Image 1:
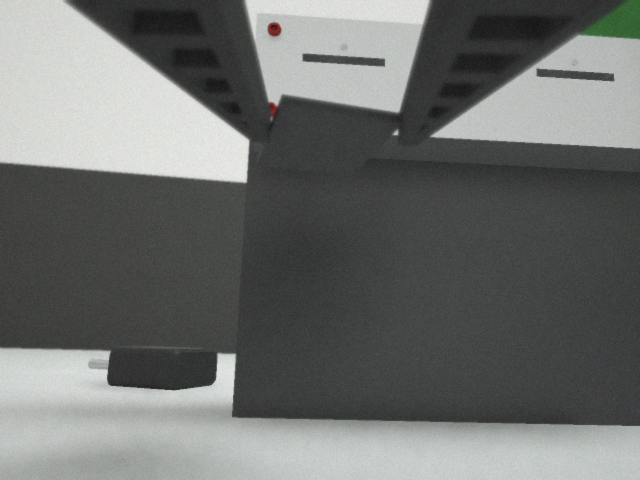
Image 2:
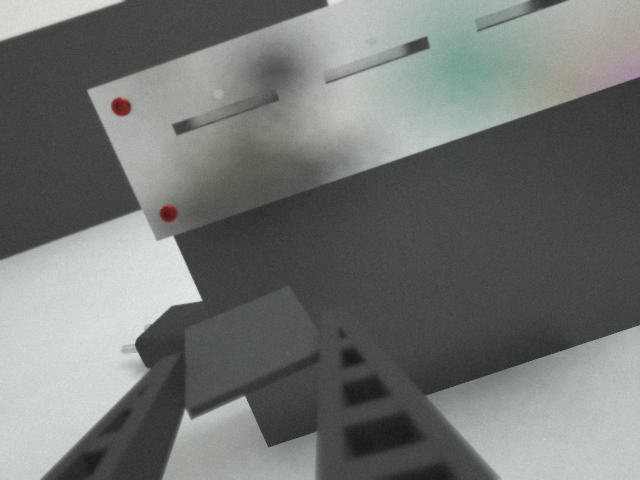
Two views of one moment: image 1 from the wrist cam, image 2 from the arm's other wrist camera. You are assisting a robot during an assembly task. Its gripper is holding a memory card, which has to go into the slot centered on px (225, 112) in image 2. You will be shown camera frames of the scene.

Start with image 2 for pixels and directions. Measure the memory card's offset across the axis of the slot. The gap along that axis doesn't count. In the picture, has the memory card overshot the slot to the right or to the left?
It has overshot to the right.

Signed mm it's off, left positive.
-2.3 mm

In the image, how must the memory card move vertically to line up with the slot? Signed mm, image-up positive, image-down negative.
+41.1 mm

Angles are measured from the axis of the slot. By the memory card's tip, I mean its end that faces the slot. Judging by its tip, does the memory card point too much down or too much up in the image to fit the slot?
down

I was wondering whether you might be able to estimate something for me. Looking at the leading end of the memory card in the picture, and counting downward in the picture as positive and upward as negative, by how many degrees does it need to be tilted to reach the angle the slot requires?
-4°

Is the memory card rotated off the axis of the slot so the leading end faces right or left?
Left
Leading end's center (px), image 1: [305, 166]
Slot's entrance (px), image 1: [343, 60]
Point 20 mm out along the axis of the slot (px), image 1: [352, 17]
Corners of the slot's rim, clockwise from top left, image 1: [302, 53], [384, 58], [384, 66], [302, 61]
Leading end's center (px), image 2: [239, 310]
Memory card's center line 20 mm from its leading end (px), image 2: [251, 350]
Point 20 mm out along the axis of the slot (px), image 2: [214, 119]
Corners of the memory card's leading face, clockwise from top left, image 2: [184, 328], [288, 285], [291, 293], [188, 336]
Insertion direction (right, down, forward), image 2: [-0.08, -0.30, 0.95]
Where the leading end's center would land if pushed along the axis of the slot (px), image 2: [244, 281]
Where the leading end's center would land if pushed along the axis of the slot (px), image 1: [303, 186]

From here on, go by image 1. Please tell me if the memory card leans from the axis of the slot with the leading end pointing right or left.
Left

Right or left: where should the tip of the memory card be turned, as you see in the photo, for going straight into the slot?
right
